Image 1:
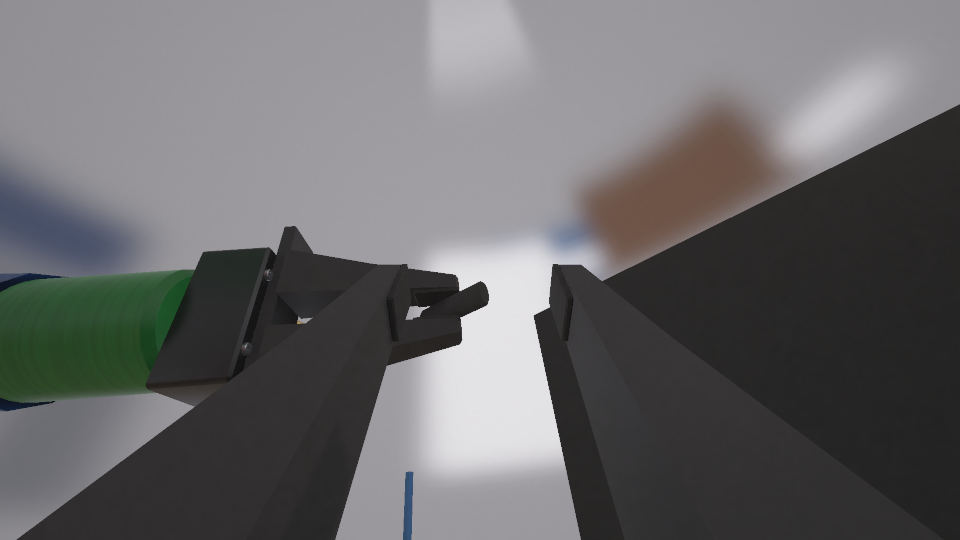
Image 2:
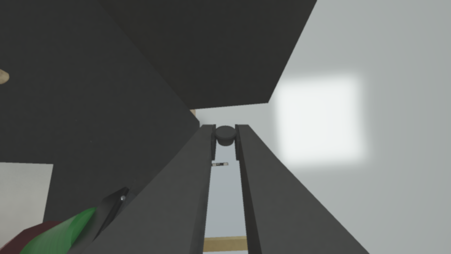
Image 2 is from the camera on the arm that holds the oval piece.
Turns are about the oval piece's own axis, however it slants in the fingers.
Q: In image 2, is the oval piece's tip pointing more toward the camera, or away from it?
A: Away
